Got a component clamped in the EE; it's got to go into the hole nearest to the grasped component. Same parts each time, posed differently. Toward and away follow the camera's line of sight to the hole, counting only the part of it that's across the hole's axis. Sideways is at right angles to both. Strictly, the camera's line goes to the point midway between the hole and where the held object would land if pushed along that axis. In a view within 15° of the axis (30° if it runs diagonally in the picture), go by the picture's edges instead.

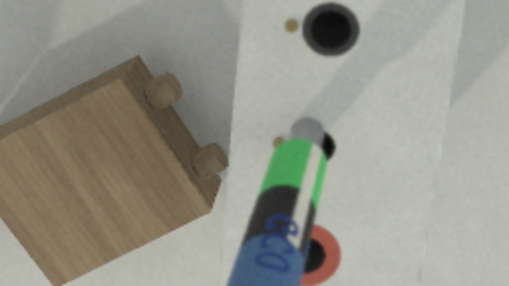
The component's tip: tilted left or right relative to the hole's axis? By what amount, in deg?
right, 3.2°

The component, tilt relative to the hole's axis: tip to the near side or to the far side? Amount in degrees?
near side, 3.4°
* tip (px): (308, 131)
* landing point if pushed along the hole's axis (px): (308, 130)

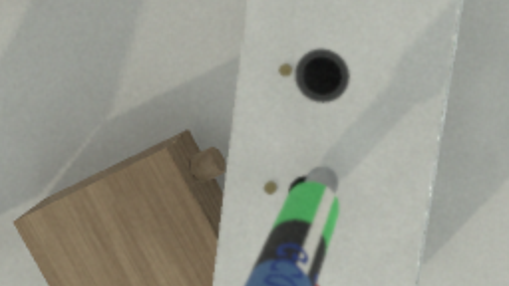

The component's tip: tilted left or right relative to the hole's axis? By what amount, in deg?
left, 2.6°

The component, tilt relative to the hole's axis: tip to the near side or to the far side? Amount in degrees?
near side, 1.9°
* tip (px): (322, 180)
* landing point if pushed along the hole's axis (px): (324, 177)

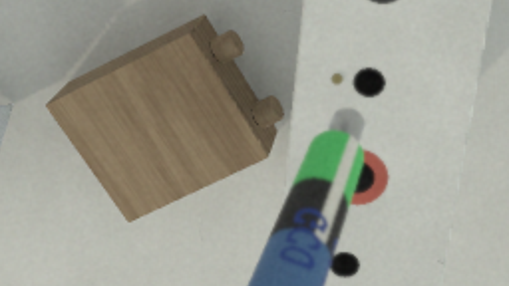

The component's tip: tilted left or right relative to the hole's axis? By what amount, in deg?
right, 5.5°

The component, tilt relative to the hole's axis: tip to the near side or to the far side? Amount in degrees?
near side, 4.1°
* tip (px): (348, 121)
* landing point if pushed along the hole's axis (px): (359, 63)
